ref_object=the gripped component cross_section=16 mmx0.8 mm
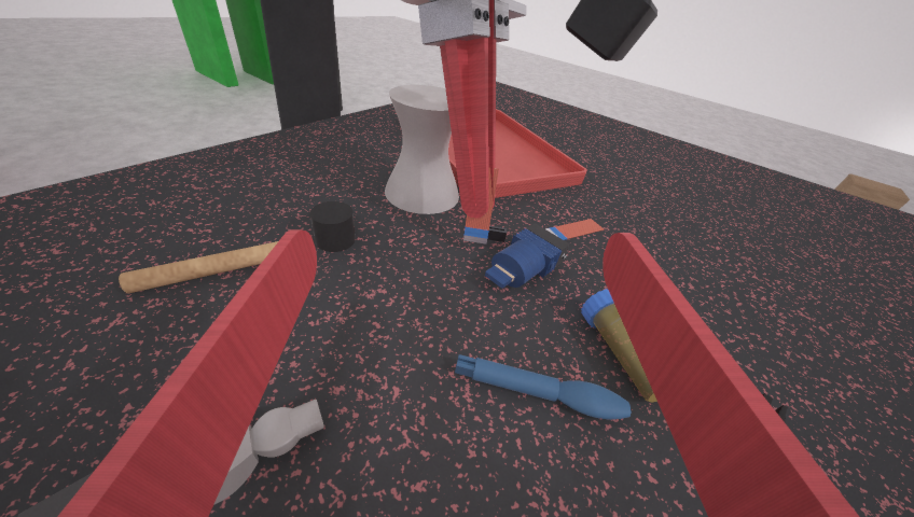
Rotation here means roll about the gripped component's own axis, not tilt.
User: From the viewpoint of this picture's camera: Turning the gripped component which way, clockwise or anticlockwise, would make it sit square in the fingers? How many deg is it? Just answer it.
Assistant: 22.9 deg clockwise
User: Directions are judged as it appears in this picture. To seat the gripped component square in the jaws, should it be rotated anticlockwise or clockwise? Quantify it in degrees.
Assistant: 22.9 deg clockwise
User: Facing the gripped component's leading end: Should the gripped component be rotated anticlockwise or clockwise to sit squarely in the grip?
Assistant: anticlockwise
